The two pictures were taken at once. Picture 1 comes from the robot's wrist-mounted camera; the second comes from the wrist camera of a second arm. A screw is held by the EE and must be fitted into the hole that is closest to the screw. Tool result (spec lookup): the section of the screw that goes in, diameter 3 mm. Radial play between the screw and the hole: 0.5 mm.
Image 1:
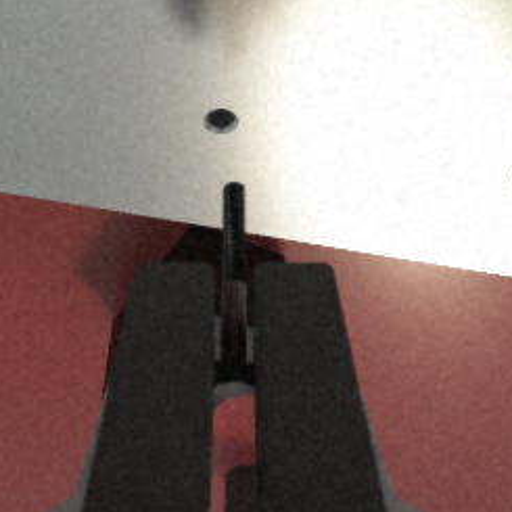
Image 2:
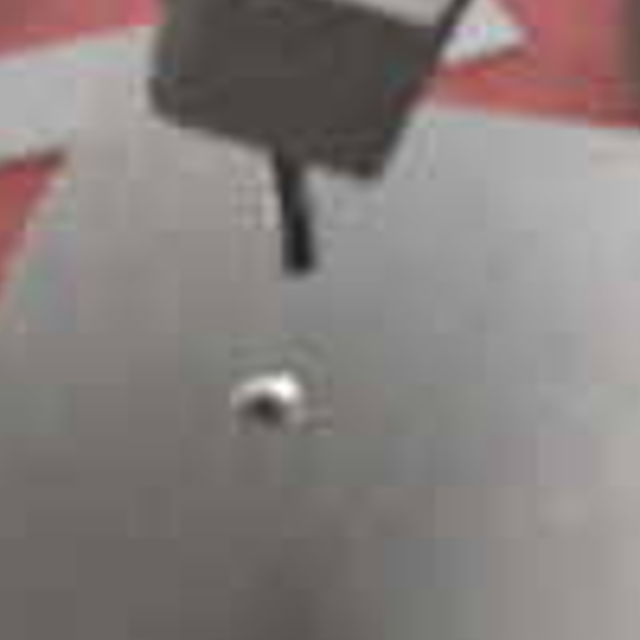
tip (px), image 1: (234, 187)
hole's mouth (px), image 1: (221, 121)
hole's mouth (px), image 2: (267, 401)
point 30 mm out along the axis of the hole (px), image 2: (272, 68)
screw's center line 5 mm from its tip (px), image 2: (290, 209)
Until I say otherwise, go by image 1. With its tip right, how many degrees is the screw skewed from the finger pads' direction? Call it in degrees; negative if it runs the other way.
0
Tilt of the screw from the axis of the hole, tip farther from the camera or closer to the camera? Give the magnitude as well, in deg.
7° closer
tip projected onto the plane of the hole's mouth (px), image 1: (234, 111)
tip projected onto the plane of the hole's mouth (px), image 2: (294, 418)
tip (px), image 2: (298, 265)
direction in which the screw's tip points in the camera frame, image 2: [0.19, 0.74, 0.65]
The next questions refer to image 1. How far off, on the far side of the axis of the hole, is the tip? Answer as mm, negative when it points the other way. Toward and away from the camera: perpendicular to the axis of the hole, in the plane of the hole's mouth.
-2
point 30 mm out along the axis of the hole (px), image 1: (217, 303)
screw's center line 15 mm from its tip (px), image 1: (233, 297)
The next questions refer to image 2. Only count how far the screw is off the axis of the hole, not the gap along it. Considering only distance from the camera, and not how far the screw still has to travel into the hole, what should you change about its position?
Move it farther from the camera
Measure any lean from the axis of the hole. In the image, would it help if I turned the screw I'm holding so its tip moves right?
No
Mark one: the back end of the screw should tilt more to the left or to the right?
right
